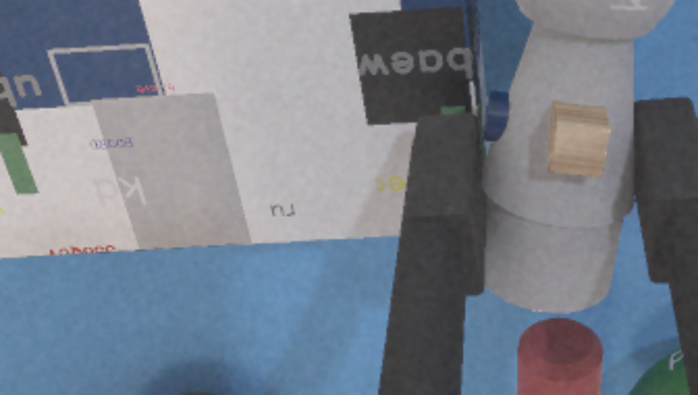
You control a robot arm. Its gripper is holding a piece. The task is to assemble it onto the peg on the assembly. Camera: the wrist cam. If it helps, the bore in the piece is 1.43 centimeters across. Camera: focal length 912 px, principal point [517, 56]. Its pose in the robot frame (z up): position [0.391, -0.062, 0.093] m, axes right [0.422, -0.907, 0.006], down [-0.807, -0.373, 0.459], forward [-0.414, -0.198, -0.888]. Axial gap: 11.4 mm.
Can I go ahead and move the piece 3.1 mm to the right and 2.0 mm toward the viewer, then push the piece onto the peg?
Not yet. Swing the piece's back end 6° to the left and 8° toward the viewer, pivoting on its leading end. Then make that move, and push it straight on.

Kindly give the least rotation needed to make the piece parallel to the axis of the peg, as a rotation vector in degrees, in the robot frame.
[3, -7, 7]

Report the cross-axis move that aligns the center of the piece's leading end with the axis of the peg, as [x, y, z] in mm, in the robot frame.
[1.2, -2.7, 2.2]

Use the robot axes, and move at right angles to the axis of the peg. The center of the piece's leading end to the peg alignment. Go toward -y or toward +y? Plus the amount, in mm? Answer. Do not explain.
-y, 2.7 mm

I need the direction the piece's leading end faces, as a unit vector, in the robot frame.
[-0.95, -0.29, 0.13]
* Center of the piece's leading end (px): [542, 272]
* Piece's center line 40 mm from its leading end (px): [585, 19]
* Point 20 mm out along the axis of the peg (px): [565, 236]
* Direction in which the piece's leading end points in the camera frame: [-0.13, 0.93, 0.33]
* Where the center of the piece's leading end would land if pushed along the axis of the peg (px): [540, 329]
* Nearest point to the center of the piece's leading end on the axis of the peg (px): [563, 282]
